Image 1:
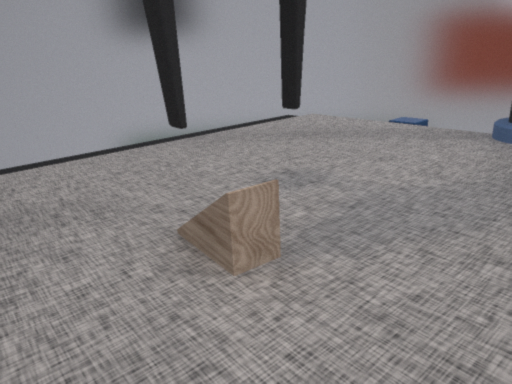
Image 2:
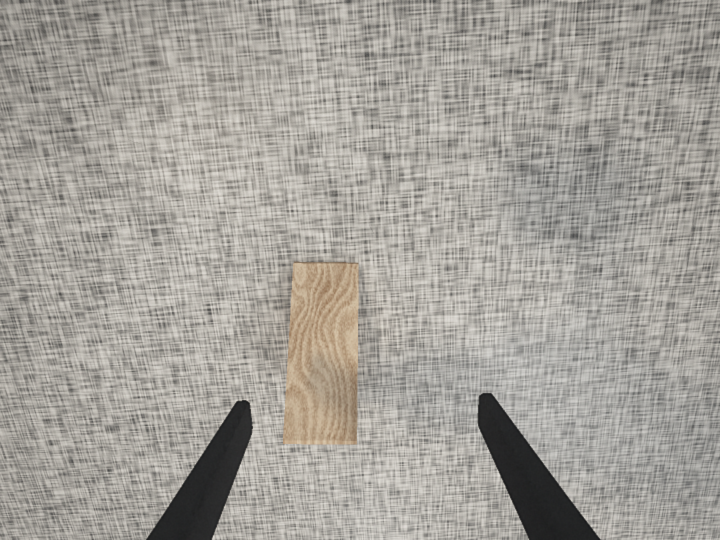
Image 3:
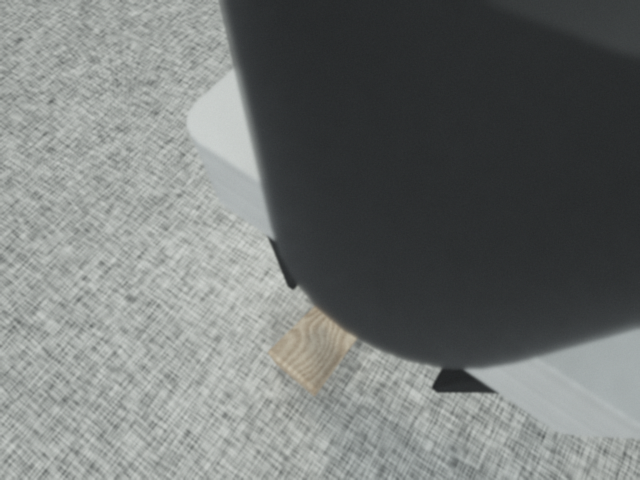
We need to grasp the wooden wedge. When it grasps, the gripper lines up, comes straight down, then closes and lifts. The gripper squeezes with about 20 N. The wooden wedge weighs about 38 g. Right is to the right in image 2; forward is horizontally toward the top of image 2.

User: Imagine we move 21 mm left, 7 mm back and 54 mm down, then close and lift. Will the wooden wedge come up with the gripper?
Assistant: Yes
